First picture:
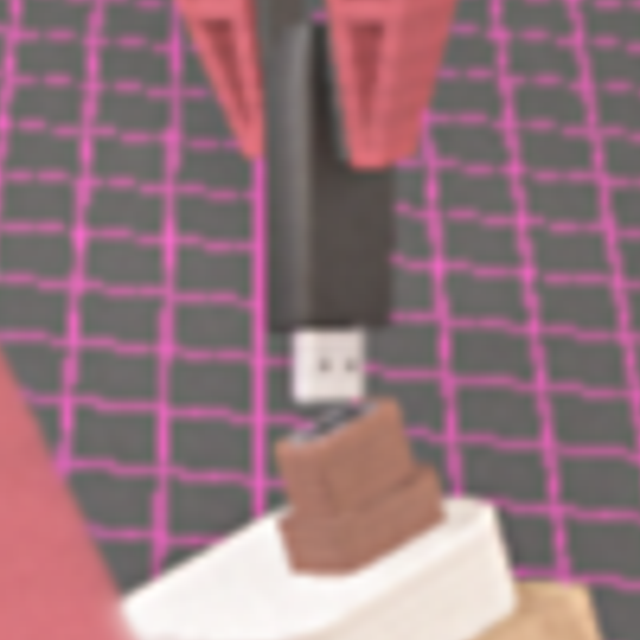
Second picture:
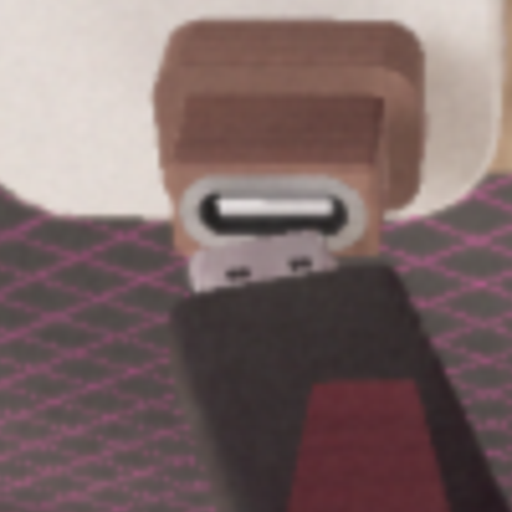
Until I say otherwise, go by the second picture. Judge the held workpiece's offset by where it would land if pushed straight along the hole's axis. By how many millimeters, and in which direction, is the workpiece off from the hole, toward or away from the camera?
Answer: 1.0 mm away from the camera
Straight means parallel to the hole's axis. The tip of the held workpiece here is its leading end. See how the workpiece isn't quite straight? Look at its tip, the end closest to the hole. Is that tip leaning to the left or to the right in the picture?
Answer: Left
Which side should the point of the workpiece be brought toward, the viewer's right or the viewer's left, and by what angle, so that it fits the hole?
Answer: The viewer's right, 19°
